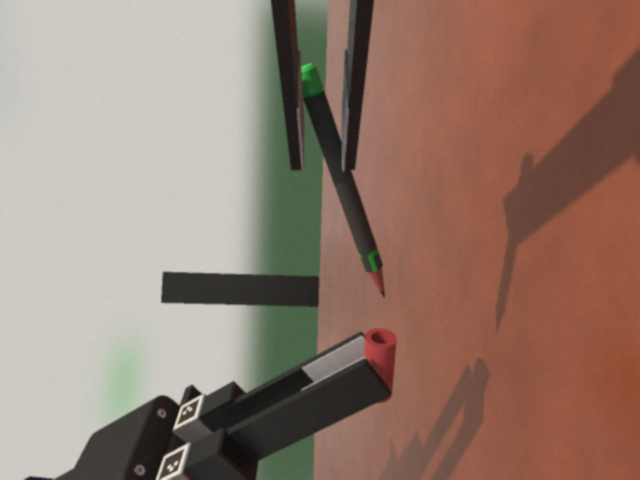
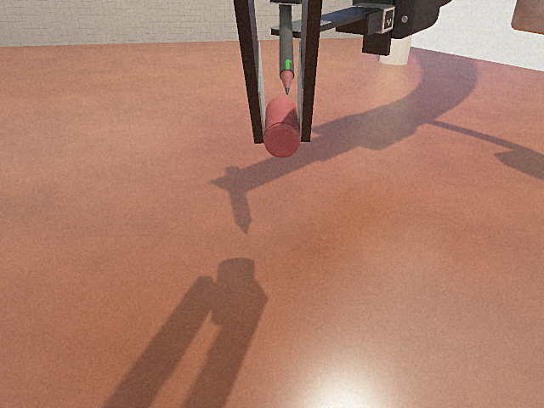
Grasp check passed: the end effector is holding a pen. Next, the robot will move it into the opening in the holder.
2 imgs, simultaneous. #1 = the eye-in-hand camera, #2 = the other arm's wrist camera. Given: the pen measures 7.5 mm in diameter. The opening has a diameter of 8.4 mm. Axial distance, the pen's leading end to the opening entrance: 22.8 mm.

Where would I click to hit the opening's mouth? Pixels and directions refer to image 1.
(380, 337)

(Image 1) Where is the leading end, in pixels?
(384, 296)

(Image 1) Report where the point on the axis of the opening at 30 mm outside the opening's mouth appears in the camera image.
(384, 277)

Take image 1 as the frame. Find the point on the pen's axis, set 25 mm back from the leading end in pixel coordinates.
(366, 245)

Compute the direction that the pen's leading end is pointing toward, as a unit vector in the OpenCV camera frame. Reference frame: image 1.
[0.33, 0.84, 0.43]

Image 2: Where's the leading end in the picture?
(287, 94)

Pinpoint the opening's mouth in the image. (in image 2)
(281, 111)

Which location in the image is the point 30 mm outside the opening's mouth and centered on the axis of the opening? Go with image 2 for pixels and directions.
(280, 89)

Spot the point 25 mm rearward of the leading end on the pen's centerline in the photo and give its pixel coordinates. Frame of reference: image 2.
(286, 63)

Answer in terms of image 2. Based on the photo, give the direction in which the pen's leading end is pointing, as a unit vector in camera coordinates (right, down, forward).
[-0.01, 0.79, -0.61]

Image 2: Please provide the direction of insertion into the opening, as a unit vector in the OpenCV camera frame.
[-0.01, 0.55, -0.84]

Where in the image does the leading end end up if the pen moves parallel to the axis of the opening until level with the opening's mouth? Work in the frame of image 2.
(288, 111)

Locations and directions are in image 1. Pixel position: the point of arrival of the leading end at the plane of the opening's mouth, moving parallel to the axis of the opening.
(381, 342)

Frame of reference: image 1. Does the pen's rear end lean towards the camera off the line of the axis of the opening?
yes

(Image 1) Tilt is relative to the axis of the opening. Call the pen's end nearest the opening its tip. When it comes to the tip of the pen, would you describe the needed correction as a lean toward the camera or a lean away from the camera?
Toward

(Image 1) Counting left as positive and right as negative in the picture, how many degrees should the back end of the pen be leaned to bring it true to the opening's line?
-18.7°

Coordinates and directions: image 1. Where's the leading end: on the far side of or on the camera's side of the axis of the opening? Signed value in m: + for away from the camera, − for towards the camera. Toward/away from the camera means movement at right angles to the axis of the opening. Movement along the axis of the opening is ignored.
-0.0031

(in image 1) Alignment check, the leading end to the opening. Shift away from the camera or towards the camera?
away
